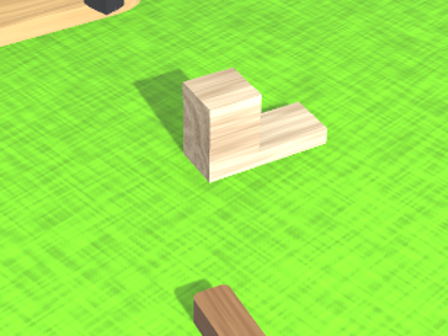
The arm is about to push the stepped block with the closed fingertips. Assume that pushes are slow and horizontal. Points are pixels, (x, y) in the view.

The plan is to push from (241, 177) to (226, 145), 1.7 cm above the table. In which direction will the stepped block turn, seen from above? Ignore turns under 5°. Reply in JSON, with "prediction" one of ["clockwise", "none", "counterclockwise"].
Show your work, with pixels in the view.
In the view, it goes mostly up.
The center of mass is at (235, 126).
The push's line passes left of the center of mass.
Pushing up, left of the center of mass, turns it clockwise.
Answer: {"prediction": "clockwise"}
